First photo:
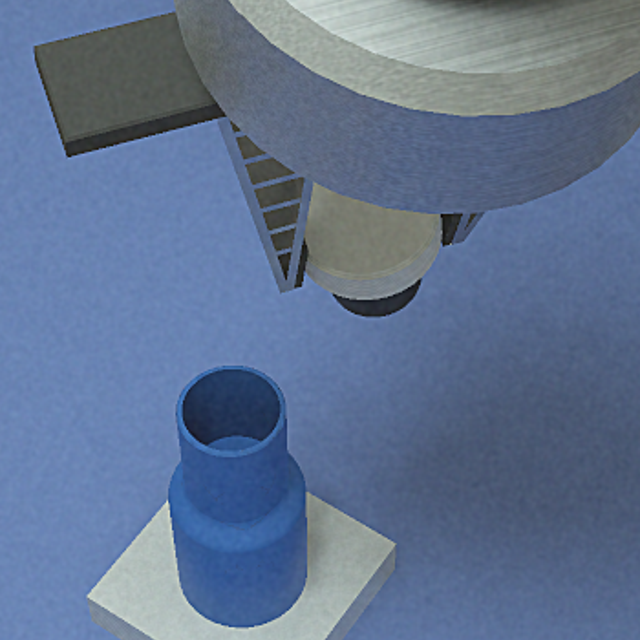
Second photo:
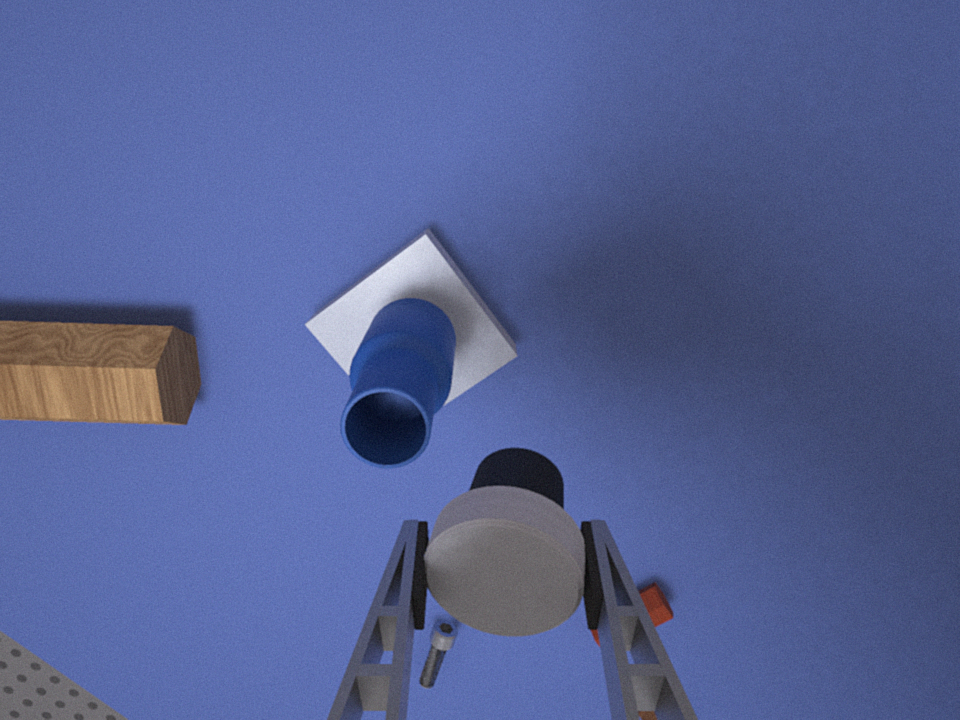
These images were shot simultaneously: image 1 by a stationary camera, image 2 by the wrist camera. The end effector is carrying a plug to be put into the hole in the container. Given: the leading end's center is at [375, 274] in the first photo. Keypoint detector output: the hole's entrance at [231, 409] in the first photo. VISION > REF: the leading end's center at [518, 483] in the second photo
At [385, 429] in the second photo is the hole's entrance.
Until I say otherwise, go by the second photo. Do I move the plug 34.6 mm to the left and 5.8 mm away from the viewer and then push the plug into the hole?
No. Tilt the plug's back end 9 deg to the right and 10 deg toward the viewer, pivoting on its leading end. Then make that move, and push it straight in.
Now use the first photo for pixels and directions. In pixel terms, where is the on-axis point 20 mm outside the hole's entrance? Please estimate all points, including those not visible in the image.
[227, 358]
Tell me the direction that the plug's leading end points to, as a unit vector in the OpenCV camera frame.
[0.08, 0.39, 0.92]
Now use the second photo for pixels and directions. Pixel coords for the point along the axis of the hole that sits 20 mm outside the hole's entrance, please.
[374, 465]
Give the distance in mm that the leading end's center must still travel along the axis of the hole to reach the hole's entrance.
32.2 mm
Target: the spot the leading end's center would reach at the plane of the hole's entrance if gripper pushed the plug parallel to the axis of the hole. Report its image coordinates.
[512, 422]
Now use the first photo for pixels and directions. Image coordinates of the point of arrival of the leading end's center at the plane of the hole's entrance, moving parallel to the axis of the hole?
[371, 359]
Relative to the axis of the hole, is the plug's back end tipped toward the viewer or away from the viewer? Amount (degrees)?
Toward, 11 deg
